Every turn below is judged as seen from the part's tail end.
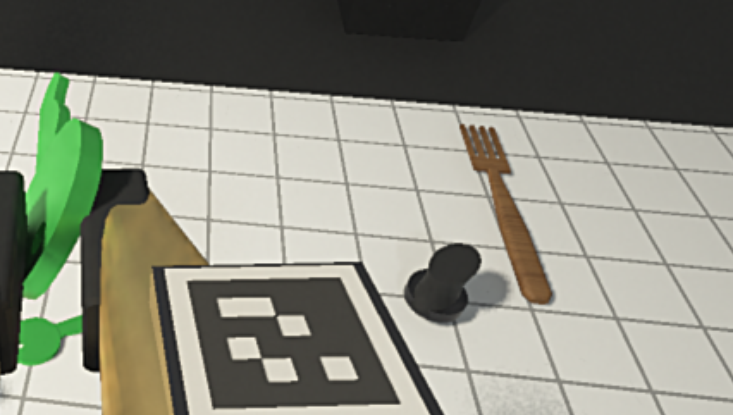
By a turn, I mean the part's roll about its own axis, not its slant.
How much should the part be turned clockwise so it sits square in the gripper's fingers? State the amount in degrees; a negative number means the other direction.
-27.5
